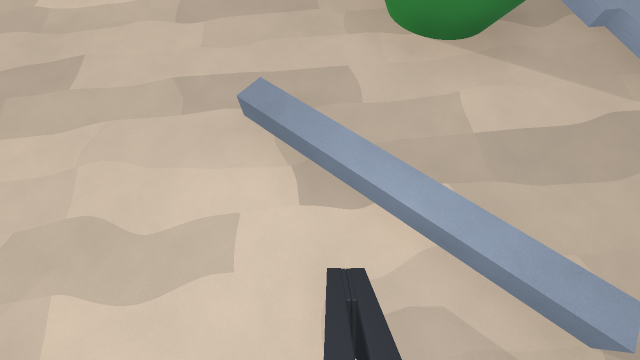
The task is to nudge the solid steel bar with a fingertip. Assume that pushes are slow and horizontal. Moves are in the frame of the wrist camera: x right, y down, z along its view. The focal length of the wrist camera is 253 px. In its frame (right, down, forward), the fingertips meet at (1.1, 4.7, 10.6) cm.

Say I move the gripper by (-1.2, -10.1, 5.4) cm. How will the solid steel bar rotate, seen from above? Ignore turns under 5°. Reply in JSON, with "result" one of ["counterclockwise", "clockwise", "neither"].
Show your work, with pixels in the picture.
The push goes from (345, 293) to (318, 94).
In the picture, it goes mostly up.
The center of mass is at (392, 185). Projected to the push's height, it's at (393, 181).
The push's line passes left of the center of mass.
Pushing up, left of the center of mass, turns it clockwise.
Answer: {"result": "clockwise"}
